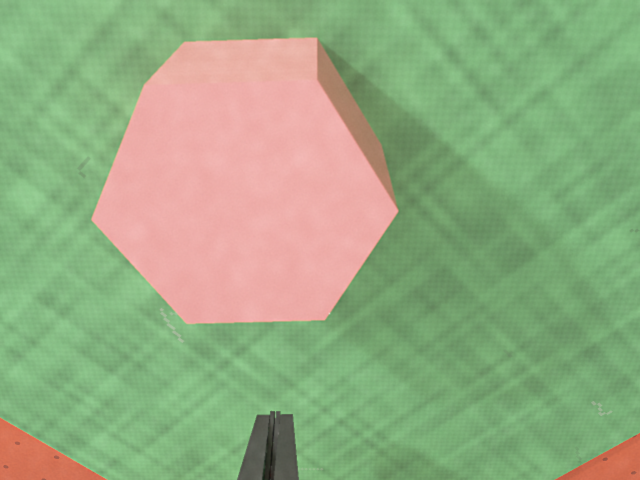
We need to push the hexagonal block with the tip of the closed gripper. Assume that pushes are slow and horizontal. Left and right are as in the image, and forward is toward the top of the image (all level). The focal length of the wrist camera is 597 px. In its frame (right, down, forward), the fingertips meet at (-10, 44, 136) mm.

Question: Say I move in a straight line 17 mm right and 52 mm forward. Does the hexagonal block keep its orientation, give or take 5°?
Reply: No.

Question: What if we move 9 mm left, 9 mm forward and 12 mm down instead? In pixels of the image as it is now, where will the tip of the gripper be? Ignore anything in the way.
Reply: (240, 365)
